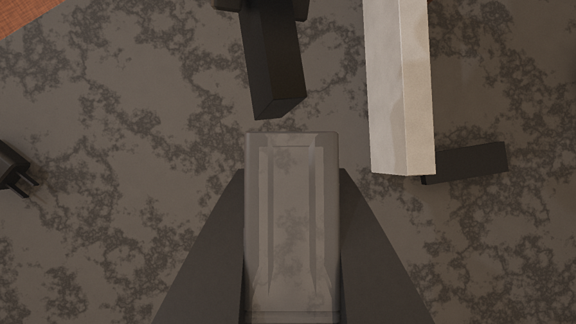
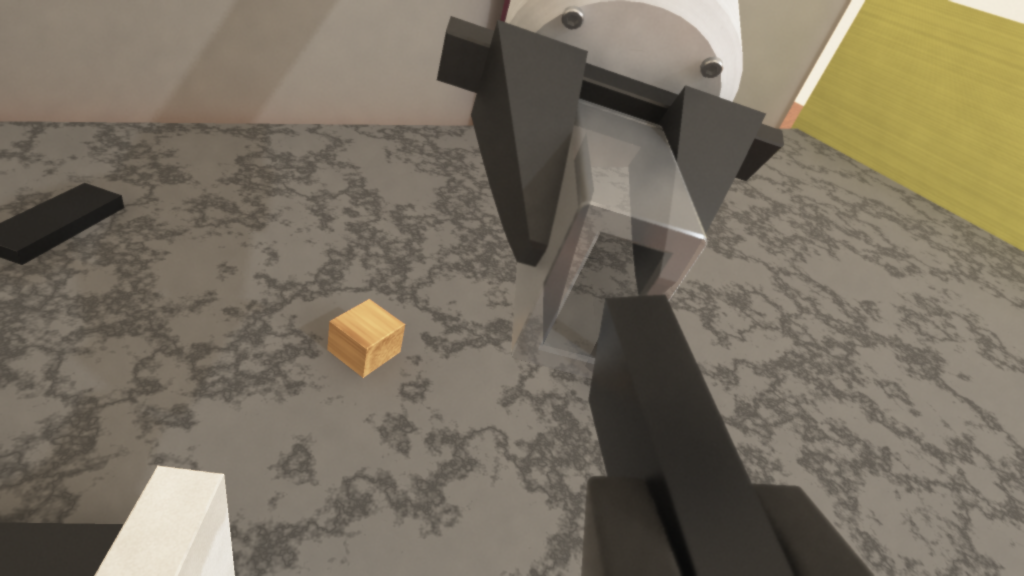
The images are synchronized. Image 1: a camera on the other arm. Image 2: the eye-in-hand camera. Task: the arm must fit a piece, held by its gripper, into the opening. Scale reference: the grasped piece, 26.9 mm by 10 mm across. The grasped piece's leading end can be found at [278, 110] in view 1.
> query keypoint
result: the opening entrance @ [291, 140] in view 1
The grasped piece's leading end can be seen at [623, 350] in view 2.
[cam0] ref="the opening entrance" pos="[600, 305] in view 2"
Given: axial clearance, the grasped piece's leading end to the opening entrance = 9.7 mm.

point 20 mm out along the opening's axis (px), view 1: [290, 76]
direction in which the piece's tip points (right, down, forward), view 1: [0.15, 0.99, -0.04]
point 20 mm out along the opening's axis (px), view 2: [609, 387]
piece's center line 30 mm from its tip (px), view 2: [677, 514]
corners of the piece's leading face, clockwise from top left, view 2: [605, 297], [665, 293], [638, 394], [588, 398]
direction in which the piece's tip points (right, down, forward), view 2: [-0.09, -0.66, 0.75]
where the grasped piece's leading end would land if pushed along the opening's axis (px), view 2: [617, 313]
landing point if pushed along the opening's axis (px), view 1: [278, 141]

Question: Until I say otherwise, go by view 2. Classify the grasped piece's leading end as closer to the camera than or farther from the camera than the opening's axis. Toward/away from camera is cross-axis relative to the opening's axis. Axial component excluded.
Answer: farther

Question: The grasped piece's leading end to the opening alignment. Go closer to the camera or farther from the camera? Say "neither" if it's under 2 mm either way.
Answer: closer

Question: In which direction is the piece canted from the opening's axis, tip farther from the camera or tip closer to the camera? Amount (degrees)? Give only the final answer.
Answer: closer, 4°

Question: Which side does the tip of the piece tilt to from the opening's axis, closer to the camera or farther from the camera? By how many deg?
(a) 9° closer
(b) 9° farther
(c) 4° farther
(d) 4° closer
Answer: d

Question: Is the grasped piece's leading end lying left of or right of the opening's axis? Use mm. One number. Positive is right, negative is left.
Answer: 3

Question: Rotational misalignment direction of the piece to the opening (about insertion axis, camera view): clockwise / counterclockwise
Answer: counterclockwise

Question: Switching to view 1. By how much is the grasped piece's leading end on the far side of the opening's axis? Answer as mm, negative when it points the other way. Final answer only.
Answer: 1
